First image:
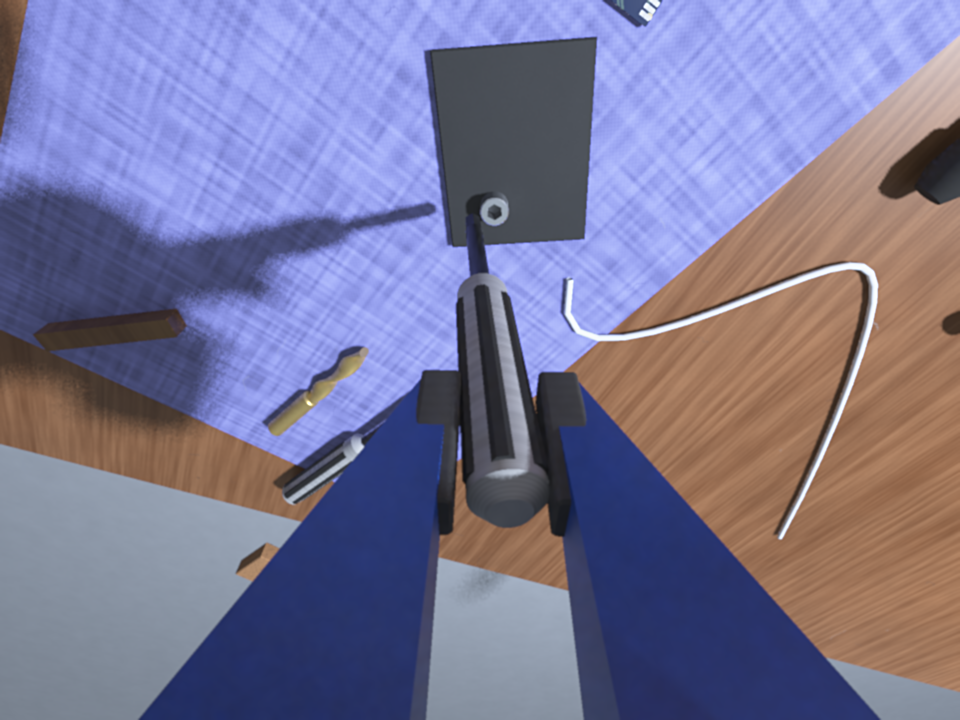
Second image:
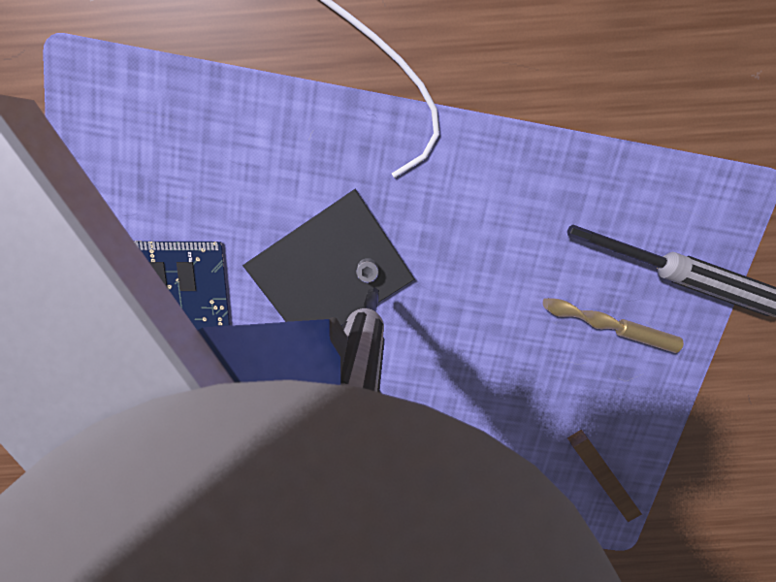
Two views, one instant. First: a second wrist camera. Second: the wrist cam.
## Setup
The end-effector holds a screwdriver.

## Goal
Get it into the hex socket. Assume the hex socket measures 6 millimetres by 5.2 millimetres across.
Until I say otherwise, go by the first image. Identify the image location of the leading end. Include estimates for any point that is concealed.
x=472, y=220
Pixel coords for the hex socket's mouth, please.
x=494, y=212
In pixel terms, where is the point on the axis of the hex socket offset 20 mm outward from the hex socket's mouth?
x=495, y=234
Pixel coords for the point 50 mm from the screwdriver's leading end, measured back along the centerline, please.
x=481, y=291
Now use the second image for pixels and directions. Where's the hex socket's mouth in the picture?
x=367, y=272
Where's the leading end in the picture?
x=373, y=292
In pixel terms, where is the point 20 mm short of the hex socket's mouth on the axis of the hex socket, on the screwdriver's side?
x=365, y=283
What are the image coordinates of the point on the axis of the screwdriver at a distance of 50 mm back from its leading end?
x=365, y=324
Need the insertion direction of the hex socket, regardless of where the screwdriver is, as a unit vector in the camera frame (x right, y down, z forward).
[-0.01, -0.28, 0.96]
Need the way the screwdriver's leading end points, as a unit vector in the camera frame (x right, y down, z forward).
[0.03, -0.22, 0.97]
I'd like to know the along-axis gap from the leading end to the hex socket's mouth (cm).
1.0 cm
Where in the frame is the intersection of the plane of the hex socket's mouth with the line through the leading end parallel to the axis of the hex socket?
x=374, y=286
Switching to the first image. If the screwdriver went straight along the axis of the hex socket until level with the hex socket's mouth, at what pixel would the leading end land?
x=473, y=210
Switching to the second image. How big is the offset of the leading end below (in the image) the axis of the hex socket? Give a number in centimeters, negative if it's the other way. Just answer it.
0.7
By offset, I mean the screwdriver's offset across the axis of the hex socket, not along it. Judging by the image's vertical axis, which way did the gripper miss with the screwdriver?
Down
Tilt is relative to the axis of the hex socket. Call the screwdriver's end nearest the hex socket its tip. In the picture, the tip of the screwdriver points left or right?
right
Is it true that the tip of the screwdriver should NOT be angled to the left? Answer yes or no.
no
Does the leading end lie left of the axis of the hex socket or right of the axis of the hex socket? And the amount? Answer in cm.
Right, 0.3 cm
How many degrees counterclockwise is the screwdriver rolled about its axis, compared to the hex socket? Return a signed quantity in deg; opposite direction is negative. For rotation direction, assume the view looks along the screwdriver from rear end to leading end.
-5
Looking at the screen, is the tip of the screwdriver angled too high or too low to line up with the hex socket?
Too low
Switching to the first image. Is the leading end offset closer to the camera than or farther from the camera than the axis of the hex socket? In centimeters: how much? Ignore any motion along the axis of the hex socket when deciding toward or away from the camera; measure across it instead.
Closer, 0.1 cm
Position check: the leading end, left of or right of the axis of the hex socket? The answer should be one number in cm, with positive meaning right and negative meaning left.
-0.8
